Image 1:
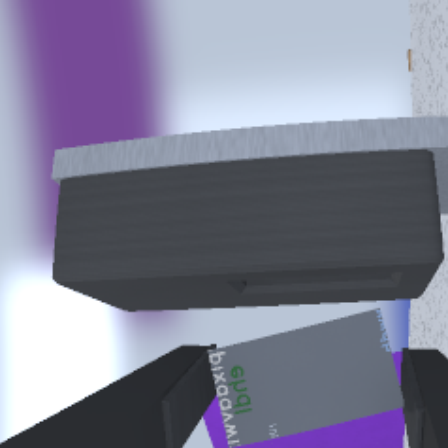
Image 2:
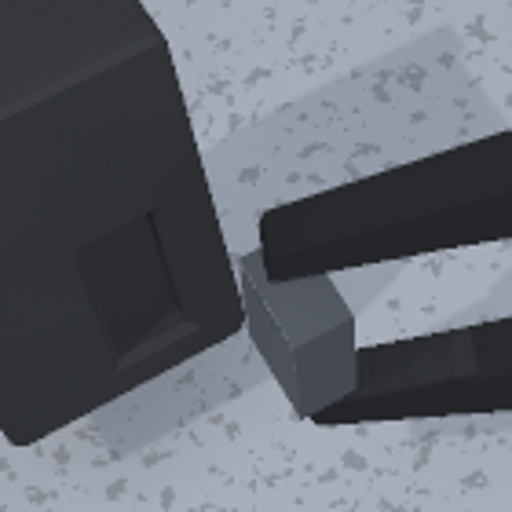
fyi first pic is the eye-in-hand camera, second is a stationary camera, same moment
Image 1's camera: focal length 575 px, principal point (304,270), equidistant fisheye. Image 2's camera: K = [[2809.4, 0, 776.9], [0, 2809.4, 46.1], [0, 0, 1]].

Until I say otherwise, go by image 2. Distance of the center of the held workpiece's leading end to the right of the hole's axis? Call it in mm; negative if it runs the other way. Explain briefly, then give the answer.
Leading end at (272,282), hole at (138,291)
Gap along the axis ≈ 15.9 mm
Pushed straight in, it lands at (236,228)
Its miss has a component of 115.9 px to the right
Scale that way ≈ 4.98 px/mm
Offset = 115.9 / 4.98 = 23.3 mm
=> 23.3
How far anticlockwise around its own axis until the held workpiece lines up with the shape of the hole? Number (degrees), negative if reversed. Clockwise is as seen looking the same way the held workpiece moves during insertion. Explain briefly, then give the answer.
Across its leading end, its midline runs from (243,297) to (301,266)
Matched to the hole, that would run from (243,297) to (301,266)
So it's rolled about 0°
=> 0
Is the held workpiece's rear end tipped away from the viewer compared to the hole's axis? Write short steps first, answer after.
Leading end at (272,282)
20 mm back along its center line: (321,360)
If it were straight, that would be at (319,351)
The difference has a component of 10.2 px away from the viewer
At about 2.57 px/mm, that's 10.2 / 2.57 = 4.0 mm
Its rear end leans asin(4.0 / 20) = 12° that way, so its leading end points toward the viewer
=> yes
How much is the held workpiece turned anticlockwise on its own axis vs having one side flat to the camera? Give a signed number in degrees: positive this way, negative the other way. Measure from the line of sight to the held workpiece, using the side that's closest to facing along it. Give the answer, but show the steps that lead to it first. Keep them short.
Across its leading end, its midline runs from (243,297) to (301,266)
Square to the camera, that would run from (244,299) to (300,264)
So it's rolled about 10° clockwise
=> -10
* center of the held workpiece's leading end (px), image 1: (295,333)
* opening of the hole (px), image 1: (316,284)
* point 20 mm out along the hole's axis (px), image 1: (318,357)
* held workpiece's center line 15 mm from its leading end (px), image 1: (311,396)
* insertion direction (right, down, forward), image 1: [-0.03, -0.98, 0.22]
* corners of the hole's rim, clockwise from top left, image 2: (82,252), (155,215), (190,327), (122,363)
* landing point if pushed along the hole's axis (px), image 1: (294,266)
